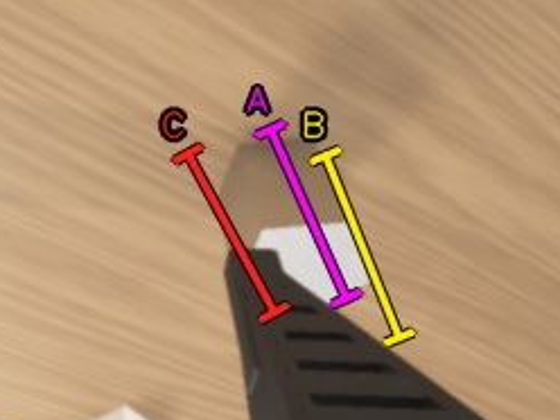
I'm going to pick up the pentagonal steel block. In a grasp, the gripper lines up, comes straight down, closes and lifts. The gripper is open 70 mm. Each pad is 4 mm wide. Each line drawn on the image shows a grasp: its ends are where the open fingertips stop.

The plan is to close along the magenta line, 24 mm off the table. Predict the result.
It's held firmly, and lifts cleanly.
